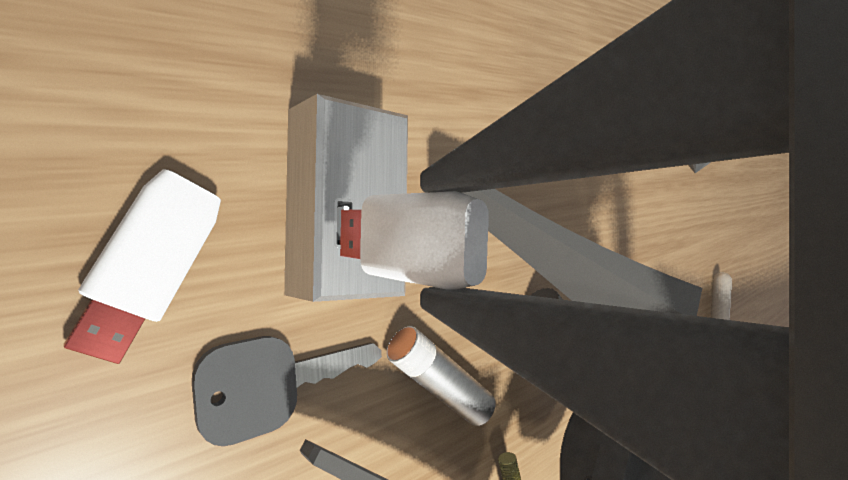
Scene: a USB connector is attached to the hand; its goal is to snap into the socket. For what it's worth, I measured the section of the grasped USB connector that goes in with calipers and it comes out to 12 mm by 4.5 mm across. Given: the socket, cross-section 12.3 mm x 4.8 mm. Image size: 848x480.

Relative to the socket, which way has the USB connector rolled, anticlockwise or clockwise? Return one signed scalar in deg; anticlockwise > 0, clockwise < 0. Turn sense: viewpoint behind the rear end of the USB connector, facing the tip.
1
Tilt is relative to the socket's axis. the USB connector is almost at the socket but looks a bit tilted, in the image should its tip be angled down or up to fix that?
its tip should be angled down.
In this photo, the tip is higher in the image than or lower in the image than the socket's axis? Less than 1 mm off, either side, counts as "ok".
Lower
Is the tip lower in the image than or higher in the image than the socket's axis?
Lower
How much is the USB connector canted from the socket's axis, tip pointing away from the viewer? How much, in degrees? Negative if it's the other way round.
0
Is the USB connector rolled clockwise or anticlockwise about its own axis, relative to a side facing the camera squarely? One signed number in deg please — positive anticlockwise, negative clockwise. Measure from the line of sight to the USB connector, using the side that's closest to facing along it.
3
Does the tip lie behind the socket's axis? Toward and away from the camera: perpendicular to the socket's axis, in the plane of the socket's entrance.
No
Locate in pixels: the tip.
[347, 232]
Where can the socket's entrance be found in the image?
[344, 223]
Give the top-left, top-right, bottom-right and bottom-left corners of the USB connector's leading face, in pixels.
[340, 209], [356, 210], [355, 256], [339, 256]
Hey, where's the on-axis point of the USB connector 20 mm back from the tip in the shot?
[391, 236]
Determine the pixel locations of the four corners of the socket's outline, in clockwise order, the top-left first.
[337, 200], [352, 202], [351, 245], [336, 244]
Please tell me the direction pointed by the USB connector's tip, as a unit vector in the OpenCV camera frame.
[-0.63, -0.05, 0.77]
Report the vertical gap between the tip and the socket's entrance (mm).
11.2
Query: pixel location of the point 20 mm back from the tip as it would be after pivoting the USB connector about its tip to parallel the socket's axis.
[391, 231]
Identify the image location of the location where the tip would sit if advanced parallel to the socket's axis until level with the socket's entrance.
[327, 233]
